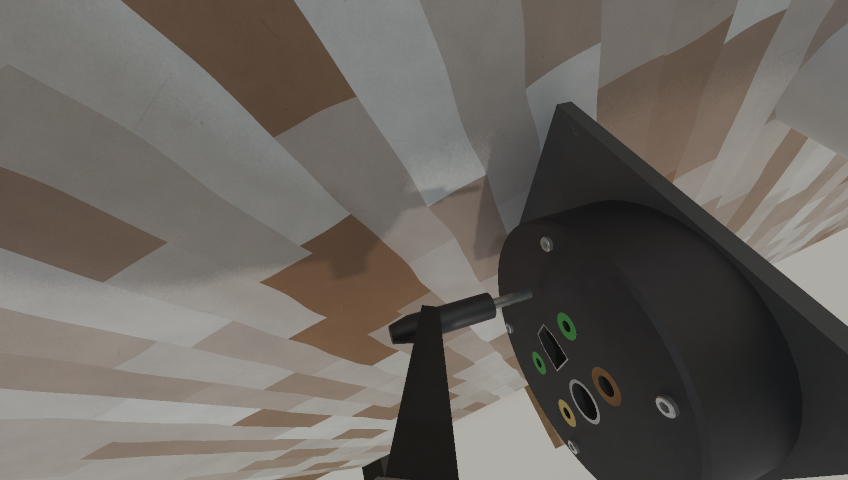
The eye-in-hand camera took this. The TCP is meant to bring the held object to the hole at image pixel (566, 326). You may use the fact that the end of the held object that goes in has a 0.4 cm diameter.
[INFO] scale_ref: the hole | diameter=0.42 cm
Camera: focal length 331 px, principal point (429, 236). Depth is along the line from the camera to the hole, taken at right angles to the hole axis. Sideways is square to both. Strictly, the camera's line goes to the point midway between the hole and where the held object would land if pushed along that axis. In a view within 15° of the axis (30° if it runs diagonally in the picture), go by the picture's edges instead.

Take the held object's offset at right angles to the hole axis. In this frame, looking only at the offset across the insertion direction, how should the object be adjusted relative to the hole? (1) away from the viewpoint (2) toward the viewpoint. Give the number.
2

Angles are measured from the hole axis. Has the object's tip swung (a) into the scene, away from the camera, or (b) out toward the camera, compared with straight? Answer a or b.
a

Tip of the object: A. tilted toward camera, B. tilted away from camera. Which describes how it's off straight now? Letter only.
B

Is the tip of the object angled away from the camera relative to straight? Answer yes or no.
yes

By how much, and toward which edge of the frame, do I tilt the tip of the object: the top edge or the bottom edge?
2° toward the top edge

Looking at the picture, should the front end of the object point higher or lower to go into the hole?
higher

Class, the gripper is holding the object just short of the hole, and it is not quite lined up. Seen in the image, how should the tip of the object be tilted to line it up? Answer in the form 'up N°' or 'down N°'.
up 2°

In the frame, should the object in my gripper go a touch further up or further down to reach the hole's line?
down
